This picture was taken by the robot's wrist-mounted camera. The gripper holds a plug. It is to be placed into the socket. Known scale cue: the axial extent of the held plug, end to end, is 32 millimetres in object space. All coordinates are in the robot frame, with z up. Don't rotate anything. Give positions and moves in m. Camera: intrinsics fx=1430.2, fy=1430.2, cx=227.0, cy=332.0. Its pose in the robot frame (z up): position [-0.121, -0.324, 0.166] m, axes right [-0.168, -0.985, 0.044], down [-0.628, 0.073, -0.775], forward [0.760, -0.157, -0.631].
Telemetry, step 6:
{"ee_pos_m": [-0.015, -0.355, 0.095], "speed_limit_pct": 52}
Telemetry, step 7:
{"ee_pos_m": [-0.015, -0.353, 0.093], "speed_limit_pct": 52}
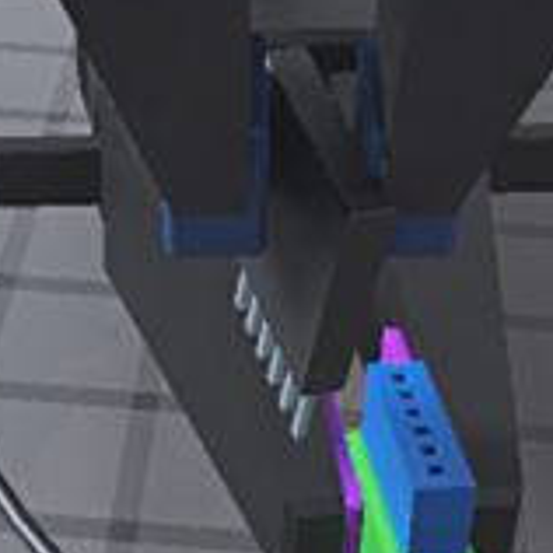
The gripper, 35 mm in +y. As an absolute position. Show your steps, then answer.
Now at [-0.015, -0.353, 0.093]
Move by [0.000, 0.035, 0.000]
x: -0.015 + 0.000 = -0.015
y: -0.353 + 0.035 = -0.318
z: 0.093 + 0.000 = 0.093
Answer: [-0.015, -0.318, 0.093]
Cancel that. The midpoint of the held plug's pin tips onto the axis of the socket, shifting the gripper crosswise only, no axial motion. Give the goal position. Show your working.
Now at [-0.015, -0.353, 0.093]
Move by [-0.001, -0.016, 0.000]
x: -0.015 - 0.001 = -0.016
y: -0.353 - 0.016 = -0.369
z: 0.093 + 0.000 = 0.093
Answer: [-0.016, -0.369, 0.093]
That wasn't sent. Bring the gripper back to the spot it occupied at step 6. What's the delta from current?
[0.000, -0.002, 0.002]
